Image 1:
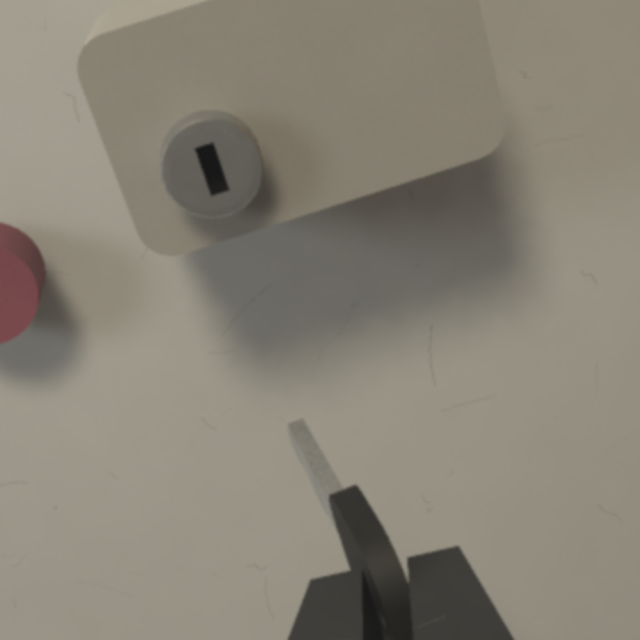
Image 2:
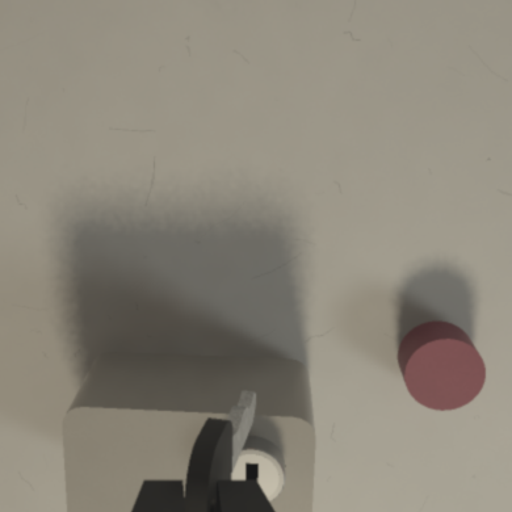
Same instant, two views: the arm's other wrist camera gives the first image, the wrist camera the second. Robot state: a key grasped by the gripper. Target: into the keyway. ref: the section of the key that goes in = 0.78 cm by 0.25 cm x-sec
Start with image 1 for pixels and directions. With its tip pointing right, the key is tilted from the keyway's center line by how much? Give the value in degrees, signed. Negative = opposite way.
-8
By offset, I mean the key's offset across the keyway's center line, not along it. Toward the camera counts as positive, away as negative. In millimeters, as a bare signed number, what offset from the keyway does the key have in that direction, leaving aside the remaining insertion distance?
-36
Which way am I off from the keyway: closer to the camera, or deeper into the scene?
Deeper into the scene.
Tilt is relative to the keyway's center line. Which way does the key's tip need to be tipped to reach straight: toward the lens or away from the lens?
Away from the lens, by 2°.
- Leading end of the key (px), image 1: (296, 433)
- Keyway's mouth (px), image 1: (212, 169)
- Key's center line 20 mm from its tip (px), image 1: (333, 500)
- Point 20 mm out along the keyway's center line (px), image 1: (217, 202)
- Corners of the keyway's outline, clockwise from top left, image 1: (194, 148), (213, 141), (229, 190), (211, 196)
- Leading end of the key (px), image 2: (250, 398)
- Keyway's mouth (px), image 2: (251, 477)
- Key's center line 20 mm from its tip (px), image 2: (231, 439)
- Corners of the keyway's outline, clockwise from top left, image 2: (245, 462), (258, 463), (257, 492), (245, 492)
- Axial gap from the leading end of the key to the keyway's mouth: 29 mm
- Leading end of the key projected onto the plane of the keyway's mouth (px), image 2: (253, 346)
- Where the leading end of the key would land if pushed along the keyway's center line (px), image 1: (279, 357)
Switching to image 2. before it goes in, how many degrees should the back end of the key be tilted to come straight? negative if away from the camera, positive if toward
-3°
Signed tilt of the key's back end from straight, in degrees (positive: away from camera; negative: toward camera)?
-3°
